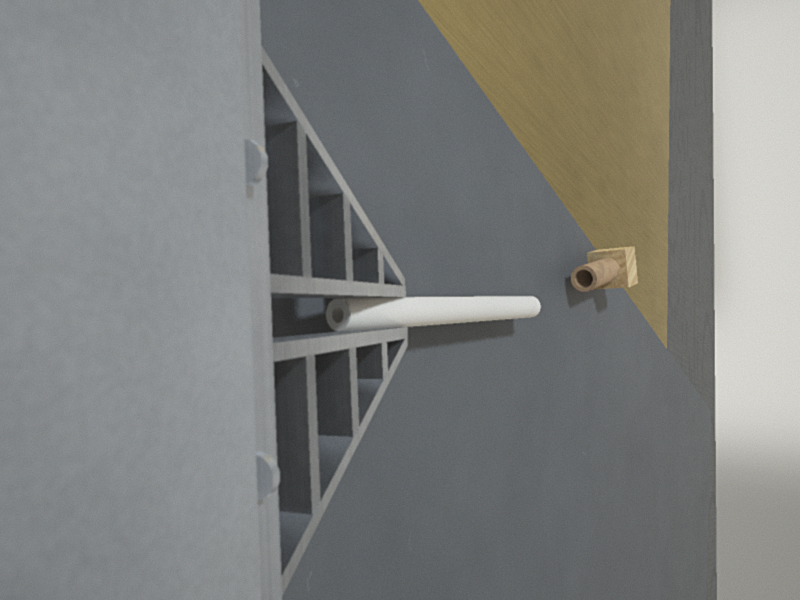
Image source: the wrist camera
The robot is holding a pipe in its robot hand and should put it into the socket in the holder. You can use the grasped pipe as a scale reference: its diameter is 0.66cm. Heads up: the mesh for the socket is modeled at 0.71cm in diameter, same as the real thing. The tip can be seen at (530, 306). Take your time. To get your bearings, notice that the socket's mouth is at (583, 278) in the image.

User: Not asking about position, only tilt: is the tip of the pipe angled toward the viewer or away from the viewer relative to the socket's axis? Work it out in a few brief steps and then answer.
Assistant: Tip at (530, 306)
50 mm back along its center line: (445, 310)
If it were straight, that would be at (446, 340)
The difference has a component of 9.2 px toward the viewer
At about 3.33 px/mm, that's 9.2 / 3.33 = 2.8 mm
Its tail end leans asin(2.8 / 50) = 3° that way, so its tip points away from the viewer
Answer: away
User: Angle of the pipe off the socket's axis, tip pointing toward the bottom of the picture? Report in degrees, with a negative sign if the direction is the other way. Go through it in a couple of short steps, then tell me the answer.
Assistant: Tip at (530, 306)
50 mm back along its center line: (445, 310)
If it were straight, that would be at (446, 340)
The difference has a component of 28.2 px toward the top of the picture
At about 4.04 px/mm, that's 28.2 / 4.04 = 7.0 mm
Its tail end leans asin(7.0 / 50) = 8° that way, so its tip points toward the bottom of the picture
Answer: 8
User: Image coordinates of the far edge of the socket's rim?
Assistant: (575, 281)
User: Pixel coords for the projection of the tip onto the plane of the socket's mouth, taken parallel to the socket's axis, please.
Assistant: (584, 285)
